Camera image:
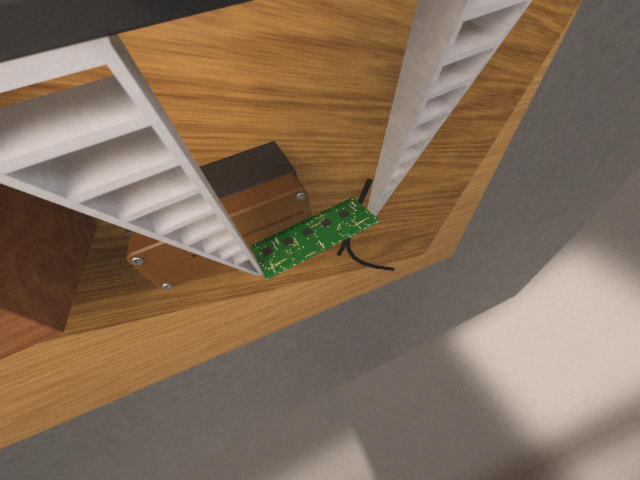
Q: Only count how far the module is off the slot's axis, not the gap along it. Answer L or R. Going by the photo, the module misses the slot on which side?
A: R
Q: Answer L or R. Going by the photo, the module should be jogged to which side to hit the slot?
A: L
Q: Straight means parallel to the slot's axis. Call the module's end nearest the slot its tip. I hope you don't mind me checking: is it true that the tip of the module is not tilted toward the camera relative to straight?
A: Yes
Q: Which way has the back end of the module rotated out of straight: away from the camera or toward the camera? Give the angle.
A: Toward the camera, 2.7°
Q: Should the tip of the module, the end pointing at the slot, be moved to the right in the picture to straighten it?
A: Yes
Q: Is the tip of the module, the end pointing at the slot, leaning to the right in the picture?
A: No
